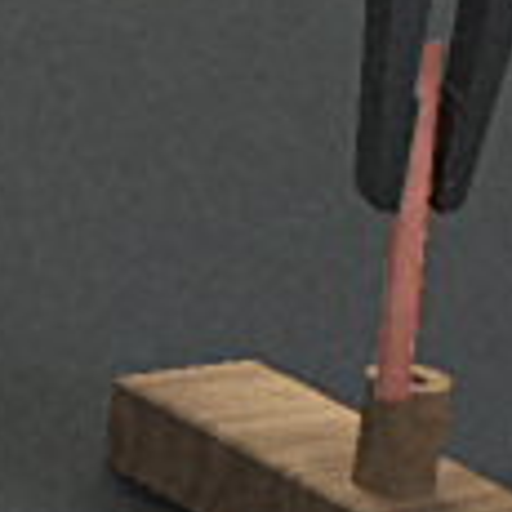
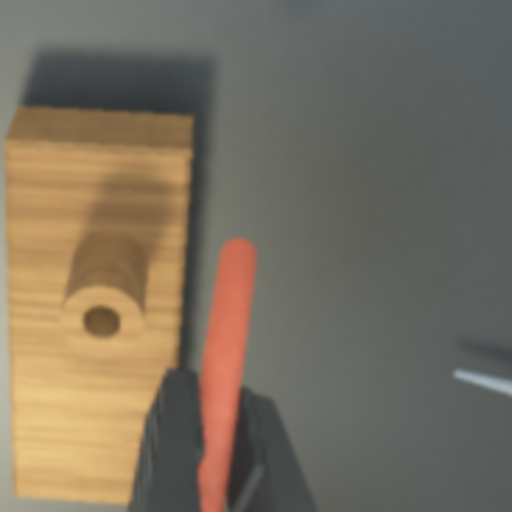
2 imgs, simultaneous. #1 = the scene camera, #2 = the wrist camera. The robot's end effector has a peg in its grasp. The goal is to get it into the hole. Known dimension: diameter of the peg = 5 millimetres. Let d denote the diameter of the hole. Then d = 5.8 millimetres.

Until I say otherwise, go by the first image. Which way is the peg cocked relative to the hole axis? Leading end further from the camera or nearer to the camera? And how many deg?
11° nearer

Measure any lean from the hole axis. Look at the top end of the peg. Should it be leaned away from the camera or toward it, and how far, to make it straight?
Toward the camera, 11 degrees

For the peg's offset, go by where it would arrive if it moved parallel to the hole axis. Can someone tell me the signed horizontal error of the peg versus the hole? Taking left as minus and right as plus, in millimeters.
-2.1 mm

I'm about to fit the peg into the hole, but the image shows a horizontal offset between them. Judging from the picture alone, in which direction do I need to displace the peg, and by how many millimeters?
Right, 2.1 mm.

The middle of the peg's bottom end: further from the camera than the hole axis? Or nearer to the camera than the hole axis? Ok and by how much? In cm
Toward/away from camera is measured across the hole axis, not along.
2.52 cm nearer

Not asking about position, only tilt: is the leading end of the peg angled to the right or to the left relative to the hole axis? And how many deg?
3° right

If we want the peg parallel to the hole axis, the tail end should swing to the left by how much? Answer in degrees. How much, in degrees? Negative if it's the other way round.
-3

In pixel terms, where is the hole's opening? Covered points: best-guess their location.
(409, 377)

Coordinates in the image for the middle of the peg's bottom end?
(389, 408)

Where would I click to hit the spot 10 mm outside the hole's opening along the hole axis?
(419, 312)

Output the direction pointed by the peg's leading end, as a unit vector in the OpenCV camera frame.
[-0.09, 1.00, 0.02]

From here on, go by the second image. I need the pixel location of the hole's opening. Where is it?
(101, 322)

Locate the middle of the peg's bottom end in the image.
(240, 245)

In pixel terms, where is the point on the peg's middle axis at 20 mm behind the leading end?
(225, 344)

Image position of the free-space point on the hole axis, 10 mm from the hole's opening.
(95, 361)

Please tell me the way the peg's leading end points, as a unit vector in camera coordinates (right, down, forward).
[0.16, -0.59, 0.79]

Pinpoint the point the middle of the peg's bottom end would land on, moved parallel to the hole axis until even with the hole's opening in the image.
(239, 234)

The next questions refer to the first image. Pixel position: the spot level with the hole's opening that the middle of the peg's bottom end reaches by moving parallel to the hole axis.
(386, 429)

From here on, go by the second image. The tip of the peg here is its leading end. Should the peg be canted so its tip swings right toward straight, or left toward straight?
Left
